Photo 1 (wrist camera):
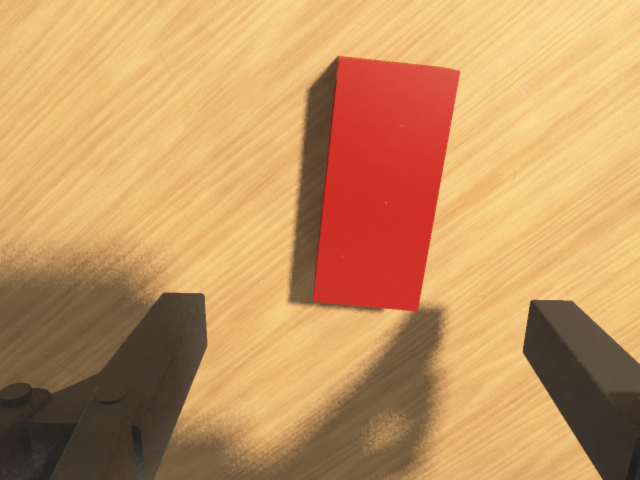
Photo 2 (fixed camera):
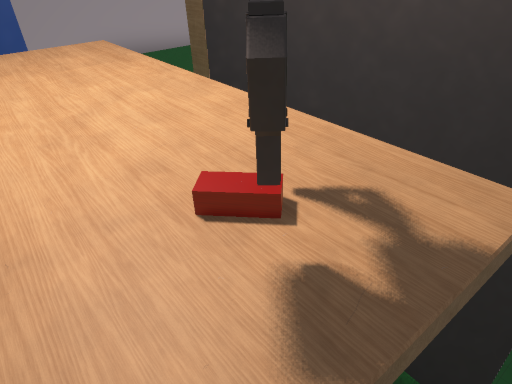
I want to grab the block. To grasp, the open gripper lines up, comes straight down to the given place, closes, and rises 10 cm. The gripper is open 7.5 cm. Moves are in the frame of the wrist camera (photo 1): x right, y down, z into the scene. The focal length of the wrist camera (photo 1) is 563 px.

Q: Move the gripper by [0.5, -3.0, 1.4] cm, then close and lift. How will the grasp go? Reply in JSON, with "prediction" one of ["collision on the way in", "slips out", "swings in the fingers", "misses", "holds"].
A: {"prediction": "misses"}

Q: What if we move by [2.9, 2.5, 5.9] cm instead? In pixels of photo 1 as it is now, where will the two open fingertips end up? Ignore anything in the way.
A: [327, 369] and [549, 374]

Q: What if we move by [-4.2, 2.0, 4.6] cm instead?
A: [104, 362] and [340, 367]

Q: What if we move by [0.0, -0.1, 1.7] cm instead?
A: [219, 308] and [502, 314]
